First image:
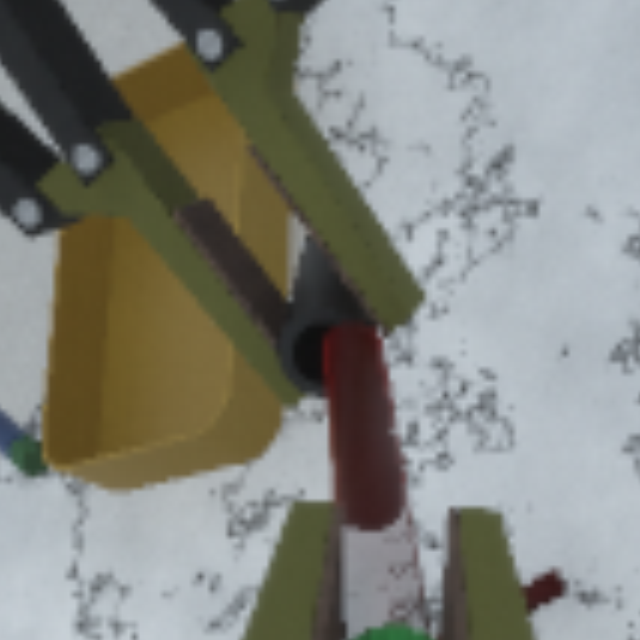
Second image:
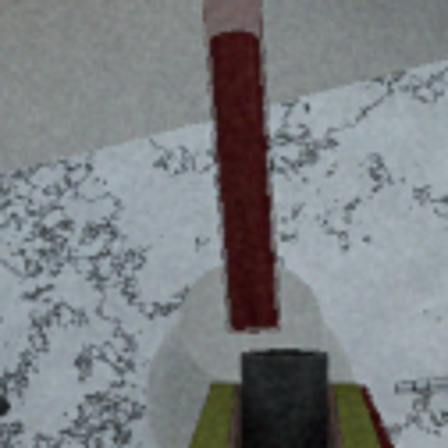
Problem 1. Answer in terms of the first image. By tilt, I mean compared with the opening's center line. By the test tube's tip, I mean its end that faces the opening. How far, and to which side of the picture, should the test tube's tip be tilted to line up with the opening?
6° to the right
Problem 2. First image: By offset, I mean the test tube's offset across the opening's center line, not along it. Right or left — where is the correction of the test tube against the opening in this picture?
Left
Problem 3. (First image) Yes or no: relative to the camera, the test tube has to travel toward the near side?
No
